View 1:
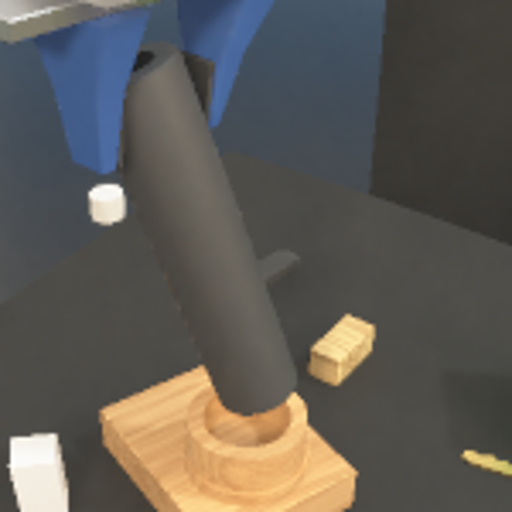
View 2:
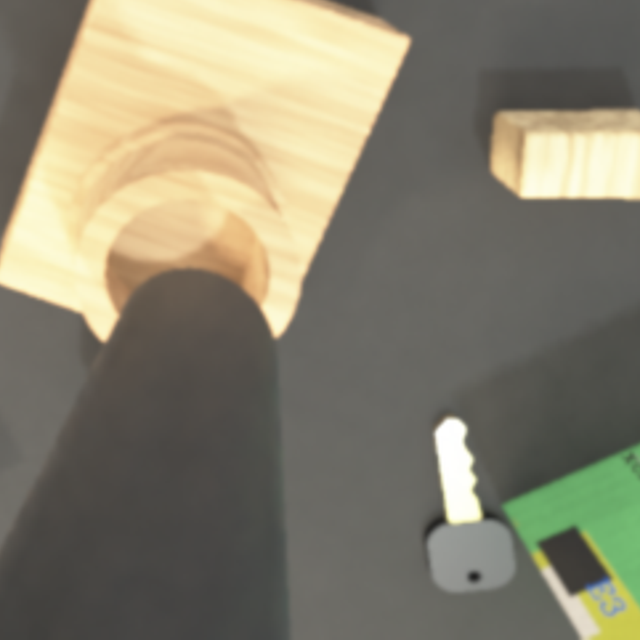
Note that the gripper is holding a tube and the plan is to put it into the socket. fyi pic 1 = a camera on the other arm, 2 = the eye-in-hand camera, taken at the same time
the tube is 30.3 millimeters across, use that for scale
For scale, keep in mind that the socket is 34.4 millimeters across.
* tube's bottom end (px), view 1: [257, 385]
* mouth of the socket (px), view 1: [247, 415]
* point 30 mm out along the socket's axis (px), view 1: [247, 355]
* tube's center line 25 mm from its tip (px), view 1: [237, 335]
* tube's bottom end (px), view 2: [194, 348]
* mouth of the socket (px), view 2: [186, 275]
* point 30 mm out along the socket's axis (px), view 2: [204, 364]
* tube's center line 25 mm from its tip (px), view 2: [182, 405]
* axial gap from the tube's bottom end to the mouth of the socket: 18.1 mm
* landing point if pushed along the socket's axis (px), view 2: [184, 297]
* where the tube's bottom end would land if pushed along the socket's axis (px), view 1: [257, 421]

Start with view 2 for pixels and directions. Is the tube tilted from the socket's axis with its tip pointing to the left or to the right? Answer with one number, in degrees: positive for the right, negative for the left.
8

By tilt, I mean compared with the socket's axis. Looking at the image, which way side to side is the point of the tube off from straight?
Right

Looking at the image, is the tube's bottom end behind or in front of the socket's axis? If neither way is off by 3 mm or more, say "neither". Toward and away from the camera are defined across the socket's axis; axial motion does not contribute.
behind

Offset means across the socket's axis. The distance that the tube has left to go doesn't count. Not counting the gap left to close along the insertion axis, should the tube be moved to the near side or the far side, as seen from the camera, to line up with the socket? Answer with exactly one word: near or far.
near

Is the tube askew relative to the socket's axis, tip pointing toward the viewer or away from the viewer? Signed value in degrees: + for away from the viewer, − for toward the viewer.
15

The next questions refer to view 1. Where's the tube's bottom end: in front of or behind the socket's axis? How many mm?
3.1 mm in front

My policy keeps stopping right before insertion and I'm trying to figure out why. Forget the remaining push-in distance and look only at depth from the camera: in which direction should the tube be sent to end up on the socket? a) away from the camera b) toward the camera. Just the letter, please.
a
